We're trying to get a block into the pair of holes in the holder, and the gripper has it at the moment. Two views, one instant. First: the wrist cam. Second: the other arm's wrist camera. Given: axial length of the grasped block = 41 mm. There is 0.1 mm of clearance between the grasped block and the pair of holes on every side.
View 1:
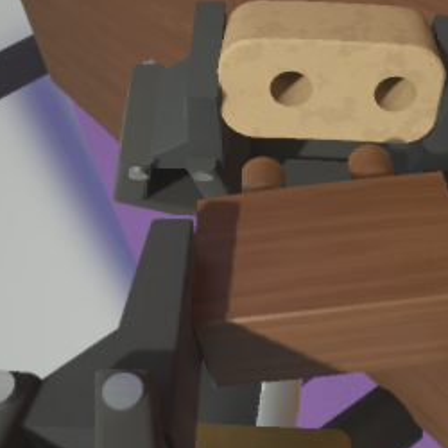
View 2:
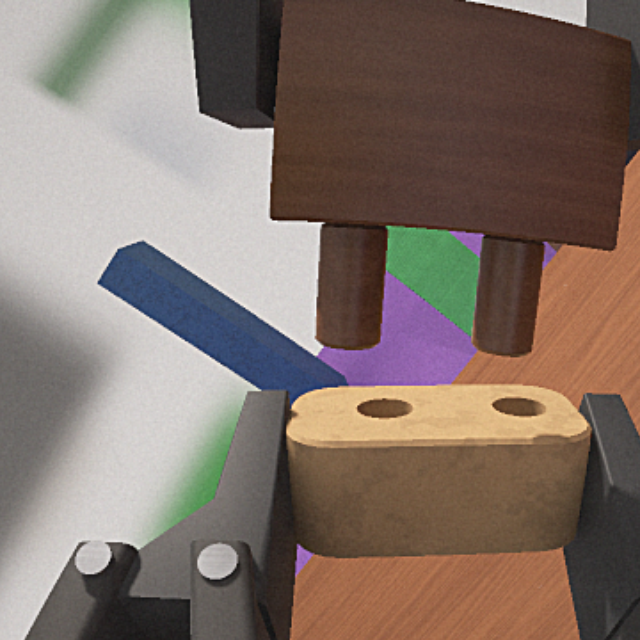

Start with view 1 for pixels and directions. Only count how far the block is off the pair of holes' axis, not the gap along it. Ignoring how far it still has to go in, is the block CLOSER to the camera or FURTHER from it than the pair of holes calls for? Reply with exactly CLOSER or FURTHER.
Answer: FURTHER

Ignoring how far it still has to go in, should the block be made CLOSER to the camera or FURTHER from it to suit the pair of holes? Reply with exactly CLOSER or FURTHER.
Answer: CLOSER

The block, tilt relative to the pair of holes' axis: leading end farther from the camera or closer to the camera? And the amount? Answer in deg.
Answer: 2° farther

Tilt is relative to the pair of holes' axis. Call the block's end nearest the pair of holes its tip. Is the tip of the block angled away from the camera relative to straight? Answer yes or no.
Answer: yes

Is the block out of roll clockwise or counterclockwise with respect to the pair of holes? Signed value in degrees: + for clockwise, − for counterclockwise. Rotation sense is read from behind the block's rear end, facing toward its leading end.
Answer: -8

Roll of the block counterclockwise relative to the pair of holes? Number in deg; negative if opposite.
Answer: 8

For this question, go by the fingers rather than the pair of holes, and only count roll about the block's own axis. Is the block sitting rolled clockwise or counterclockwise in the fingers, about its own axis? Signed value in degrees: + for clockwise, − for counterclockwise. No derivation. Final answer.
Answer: -8

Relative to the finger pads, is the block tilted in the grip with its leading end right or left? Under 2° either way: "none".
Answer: left

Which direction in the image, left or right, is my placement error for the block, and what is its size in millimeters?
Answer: Left, 6 mm

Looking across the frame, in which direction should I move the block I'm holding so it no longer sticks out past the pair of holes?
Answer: To the right.
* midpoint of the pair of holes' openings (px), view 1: x=343, y=91
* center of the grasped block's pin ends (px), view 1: x=315, y=165
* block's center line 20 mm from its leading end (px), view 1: x=326, y=240
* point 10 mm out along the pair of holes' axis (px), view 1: x=346, y=121
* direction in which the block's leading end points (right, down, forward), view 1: [-0.02, -0.78, 0.62]
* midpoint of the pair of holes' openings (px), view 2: x=453, y=407
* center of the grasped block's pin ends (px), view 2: x=426, y=346
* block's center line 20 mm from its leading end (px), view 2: x=441, y=184
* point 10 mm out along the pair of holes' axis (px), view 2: x=455, y=339
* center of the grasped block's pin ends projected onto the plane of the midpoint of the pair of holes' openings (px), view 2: x=425, y=432
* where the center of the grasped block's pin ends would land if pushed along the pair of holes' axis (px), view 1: x=315, y=129
